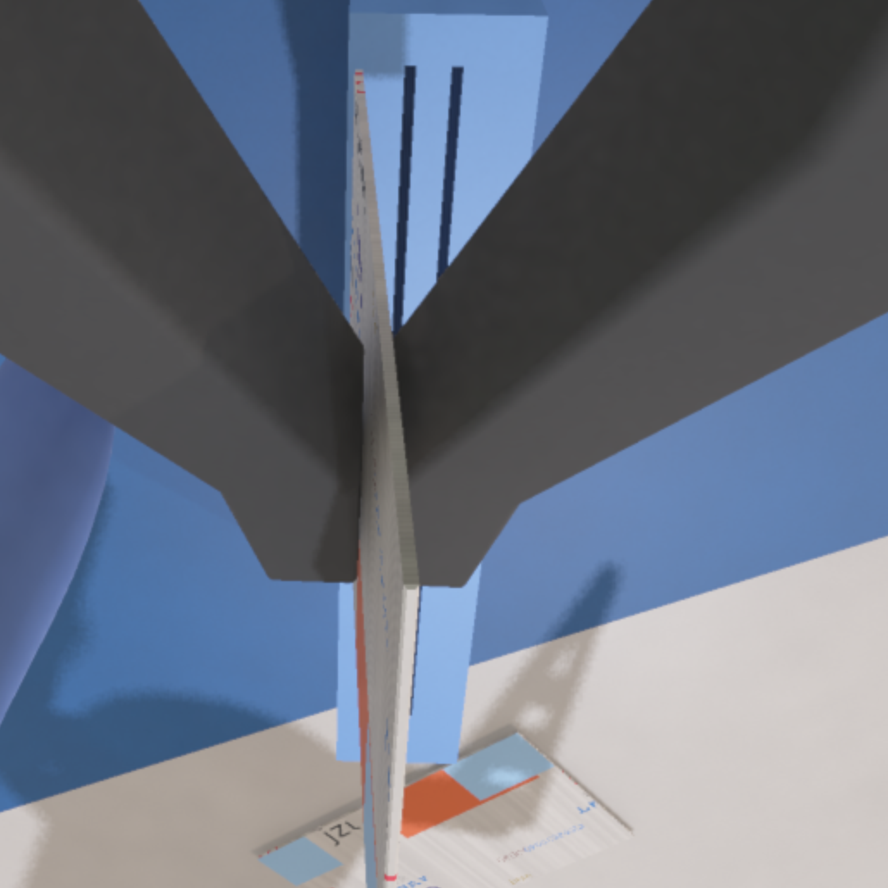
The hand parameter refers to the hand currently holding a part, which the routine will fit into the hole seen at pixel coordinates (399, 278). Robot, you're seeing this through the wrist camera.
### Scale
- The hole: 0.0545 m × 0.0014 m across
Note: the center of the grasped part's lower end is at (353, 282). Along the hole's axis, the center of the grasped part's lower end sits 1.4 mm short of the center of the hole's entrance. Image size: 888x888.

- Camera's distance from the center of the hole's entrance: 15.2 cm

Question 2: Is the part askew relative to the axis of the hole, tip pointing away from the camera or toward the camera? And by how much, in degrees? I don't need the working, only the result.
0 deg

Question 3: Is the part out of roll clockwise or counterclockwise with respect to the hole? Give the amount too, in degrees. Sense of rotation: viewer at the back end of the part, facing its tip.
0 deg
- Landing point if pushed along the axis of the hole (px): (354, 277)
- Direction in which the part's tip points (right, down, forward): [-0.02, -0.63, 0.78]
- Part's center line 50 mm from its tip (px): (370, 534)

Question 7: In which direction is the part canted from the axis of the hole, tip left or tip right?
Left

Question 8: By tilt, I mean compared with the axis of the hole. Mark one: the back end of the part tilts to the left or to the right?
right
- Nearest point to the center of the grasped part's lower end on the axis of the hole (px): (399, 284)
